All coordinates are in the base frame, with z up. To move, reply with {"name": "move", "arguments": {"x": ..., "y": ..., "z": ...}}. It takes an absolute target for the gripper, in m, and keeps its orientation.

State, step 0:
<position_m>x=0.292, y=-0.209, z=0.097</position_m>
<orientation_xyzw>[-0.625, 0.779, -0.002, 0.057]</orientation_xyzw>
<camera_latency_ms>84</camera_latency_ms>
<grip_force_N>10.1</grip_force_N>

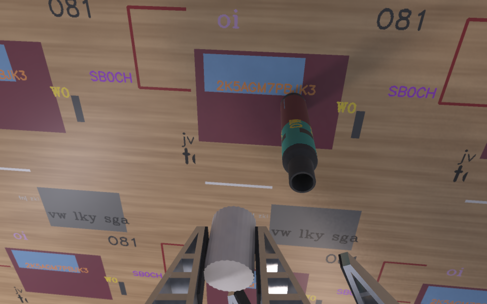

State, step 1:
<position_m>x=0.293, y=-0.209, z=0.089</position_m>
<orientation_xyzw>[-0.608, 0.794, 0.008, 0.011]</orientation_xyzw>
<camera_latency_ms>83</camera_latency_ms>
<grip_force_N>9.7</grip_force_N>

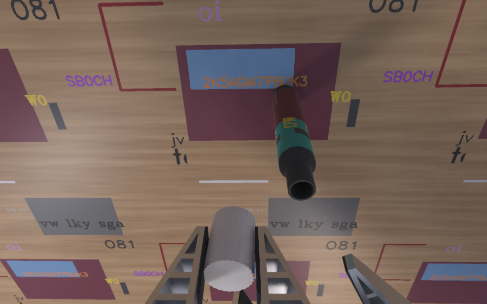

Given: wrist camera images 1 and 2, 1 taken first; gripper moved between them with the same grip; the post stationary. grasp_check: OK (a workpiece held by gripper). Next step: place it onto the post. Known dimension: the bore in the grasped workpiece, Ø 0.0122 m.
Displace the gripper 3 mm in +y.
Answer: {"name": "move", "arguments": {"x": 0.293, "y": -0.206, "z": 0.089}}
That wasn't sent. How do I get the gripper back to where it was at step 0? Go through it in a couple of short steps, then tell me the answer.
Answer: Now at x=0.293, y=-0.209, z=0.089
Move by x=-0.001, y=0.000, z=0.008
x: 0.293 - 0.001 = 0.292
y: -0.209 + 0.000 = -0.209
z: 0.089 + 0.008 = 0.097
Final answer: {"name": "move", "arguments": {"x": 0.292, "y": -0.209, "z": 0.097}}
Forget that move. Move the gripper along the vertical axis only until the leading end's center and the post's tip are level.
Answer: {"name": "move", "arguments": {"x": 0.293, "y": -0.209, "z": 0.089}}
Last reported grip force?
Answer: 9.7 N
